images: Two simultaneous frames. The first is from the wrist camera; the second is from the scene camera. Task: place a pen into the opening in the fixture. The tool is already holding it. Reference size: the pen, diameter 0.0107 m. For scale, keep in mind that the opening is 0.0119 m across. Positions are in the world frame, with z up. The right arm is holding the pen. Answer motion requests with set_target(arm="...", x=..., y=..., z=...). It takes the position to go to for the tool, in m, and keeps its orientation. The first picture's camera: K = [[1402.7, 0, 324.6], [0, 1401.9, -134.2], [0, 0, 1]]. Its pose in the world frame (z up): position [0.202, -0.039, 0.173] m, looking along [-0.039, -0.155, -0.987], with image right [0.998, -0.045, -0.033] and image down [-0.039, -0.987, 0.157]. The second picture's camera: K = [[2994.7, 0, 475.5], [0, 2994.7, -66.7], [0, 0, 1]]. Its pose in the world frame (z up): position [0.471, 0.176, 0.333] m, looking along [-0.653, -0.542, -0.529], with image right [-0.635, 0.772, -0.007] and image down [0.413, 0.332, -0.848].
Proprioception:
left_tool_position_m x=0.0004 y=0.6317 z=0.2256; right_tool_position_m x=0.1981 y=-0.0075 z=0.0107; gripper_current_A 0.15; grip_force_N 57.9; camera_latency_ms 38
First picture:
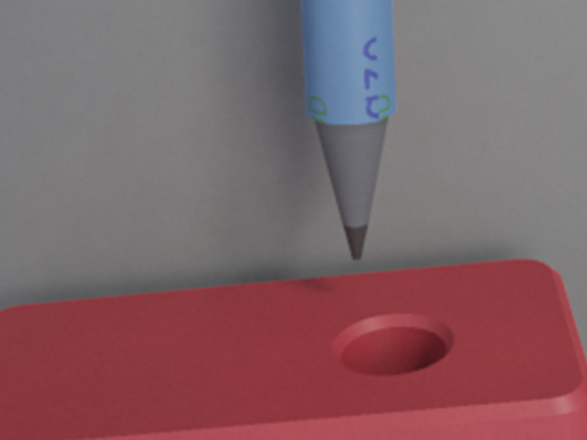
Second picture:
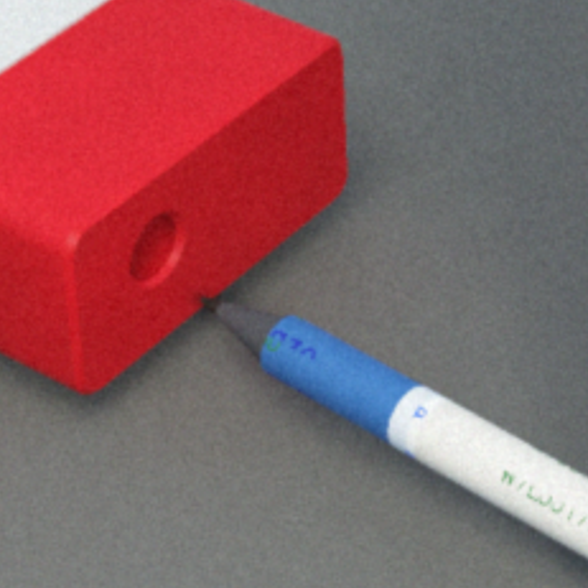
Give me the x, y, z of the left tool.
x=0.0004 y=0.6317 z=0.2256
